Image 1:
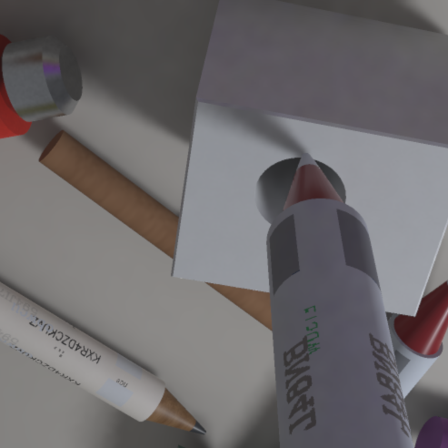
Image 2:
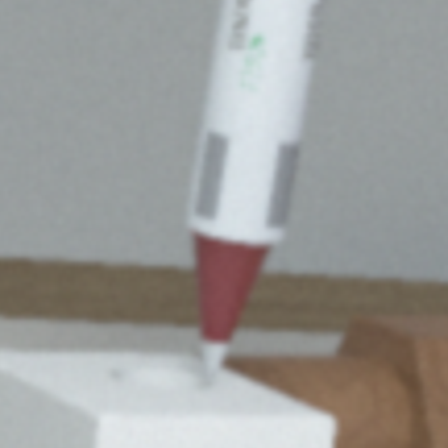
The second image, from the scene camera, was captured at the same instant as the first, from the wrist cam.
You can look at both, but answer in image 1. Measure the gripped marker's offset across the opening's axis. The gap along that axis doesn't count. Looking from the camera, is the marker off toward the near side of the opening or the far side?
Near side
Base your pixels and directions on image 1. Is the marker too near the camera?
Yes
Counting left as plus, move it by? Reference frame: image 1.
0.8 mm
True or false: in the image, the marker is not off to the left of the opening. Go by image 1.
True
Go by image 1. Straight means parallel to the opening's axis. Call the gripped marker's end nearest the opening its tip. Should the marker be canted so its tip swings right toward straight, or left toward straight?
Right
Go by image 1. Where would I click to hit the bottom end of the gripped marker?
(306, 156)
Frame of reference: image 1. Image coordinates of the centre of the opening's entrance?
(300, 196)
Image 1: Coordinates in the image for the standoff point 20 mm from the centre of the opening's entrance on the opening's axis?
(296, 262)
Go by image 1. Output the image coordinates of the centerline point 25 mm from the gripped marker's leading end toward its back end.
(317, 239)
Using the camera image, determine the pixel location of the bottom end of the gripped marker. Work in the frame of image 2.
(209, 377)
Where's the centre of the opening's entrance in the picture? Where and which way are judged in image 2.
(162, 378)
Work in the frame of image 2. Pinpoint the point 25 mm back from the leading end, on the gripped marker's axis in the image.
(233, 231)
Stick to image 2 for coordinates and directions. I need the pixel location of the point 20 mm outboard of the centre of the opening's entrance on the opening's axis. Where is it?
(174, 258)
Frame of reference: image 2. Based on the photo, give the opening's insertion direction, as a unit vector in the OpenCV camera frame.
[-0.11, 0.98, 0.19]
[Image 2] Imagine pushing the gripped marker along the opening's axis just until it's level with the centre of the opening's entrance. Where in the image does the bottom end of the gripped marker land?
(208, 378)
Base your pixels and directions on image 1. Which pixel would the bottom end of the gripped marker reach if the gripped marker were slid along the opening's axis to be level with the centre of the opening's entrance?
(306, 156)
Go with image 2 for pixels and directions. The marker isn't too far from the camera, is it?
Yes, it is.
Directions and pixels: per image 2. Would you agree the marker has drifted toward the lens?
No
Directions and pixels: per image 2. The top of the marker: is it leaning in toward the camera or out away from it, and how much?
In toward the camera, 5 degrees
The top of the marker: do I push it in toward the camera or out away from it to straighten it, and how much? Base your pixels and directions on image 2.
Out away from the camera, 5 degrees
